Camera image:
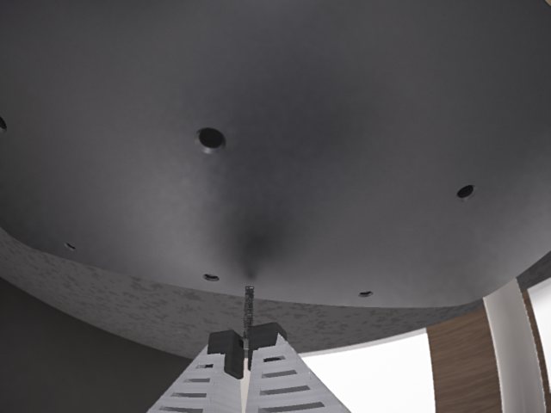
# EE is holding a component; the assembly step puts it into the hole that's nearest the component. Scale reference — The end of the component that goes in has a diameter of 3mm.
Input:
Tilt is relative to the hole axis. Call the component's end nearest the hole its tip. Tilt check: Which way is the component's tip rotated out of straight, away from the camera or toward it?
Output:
The tip is rotated 30° toward the camera.
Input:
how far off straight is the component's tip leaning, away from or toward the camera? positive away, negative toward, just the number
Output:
-30°
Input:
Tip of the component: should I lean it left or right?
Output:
Right.
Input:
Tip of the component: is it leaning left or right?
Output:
Left.
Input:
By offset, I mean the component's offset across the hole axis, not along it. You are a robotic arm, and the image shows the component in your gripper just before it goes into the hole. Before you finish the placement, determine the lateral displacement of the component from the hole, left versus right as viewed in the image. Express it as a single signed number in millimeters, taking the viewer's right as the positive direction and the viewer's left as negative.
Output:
+12 mm
